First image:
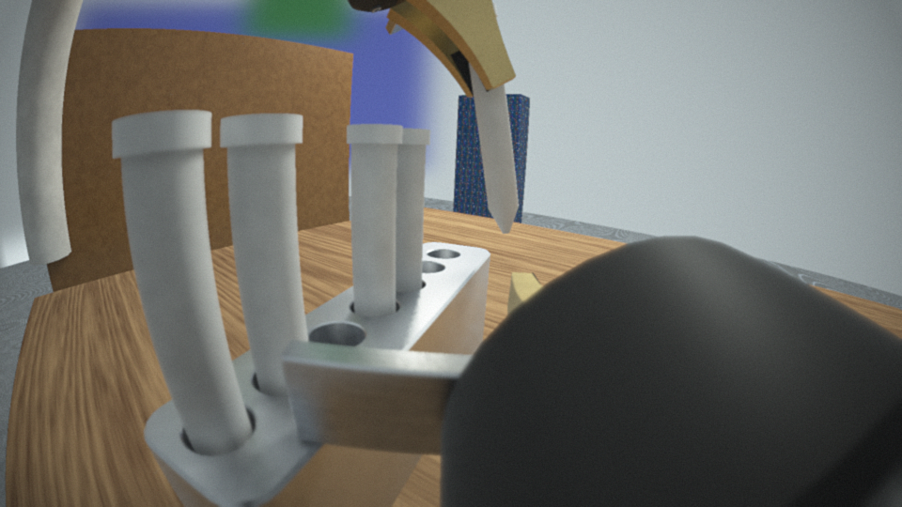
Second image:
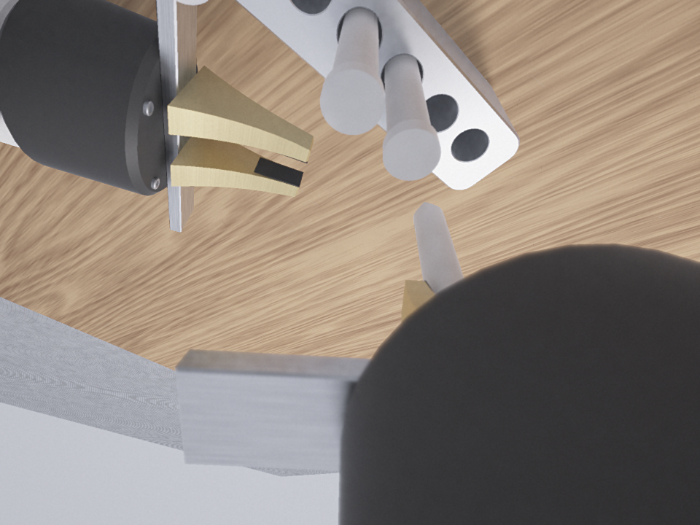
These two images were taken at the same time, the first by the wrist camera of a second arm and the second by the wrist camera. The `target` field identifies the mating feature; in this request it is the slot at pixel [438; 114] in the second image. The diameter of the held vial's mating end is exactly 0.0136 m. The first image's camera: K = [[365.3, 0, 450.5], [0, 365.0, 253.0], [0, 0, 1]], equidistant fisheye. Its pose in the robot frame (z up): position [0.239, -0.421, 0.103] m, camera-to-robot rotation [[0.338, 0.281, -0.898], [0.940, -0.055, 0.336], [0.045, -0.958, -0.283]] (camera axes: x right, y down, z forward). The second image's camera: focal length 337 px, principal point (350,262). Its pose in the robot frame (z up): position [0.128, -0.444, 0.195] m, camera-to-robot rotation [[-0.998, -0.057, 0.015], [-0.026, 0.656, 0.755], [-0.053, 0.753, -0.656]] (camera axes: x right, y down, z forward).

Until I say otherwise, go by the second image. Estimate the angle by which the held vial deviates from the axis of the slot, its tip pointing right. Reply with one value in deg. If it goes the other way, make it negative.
-3

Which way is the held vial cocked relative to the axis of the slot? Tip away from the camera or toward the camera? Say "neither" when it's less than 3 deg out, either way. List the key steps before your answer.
Tip at (425,205)
50 mm back along its center line: (440,269)
If it were straight, that would be at (437,289)
The difference has a component of 16.8 px toward the camera
At about 1.65 px/mm, that's 16.8 / 1.65 = 10.2 mm
Its rear end leans asin(10.2 / 50) = 12° that way, so its tip points away from the camera
=> away

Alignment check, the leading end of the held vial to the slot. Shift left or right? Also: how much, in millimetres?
right, 12.7 mm

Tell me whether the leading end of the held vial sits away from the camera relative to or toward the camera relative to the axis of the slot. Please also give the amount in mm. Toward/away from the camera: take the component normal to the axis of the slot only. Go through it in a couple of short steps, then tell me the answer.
The second image: tip at (425,205), slot at (438,114)
The first image: tip at (506,232), slot at (426,266)
Let g be the gap along the axis, d the offset away from the second image's camera, and s the offset to the right in the second image
s ≈ -12.7 mm
In the second image it looks 36.7 mm out along the axis: 0.45 g + 0.89 d + 0.08 s = 36.7
In the first image it looks 16.5 mm out along the axis: 0.95 g + 0.19 d + 0.25 s = 16.5
Solving: g = 13.6 mm, d = 35.5 mm
=> away, 35.5 mm
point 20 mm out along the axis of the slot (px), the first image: (427,221)
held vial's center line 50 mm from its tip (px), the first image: (493,122)
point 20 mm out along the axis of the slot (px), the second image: (444,138)
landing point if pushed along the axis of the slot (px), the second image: (423,188)
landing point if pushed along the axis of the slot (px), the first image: (503,260)

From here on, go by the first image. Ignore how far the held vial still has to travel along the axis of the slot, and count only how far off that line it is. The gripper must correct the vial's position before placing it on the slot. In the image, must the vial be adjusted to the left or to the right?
To the left

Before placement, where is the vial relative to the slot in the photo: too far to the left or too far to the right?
It's too far to the right.
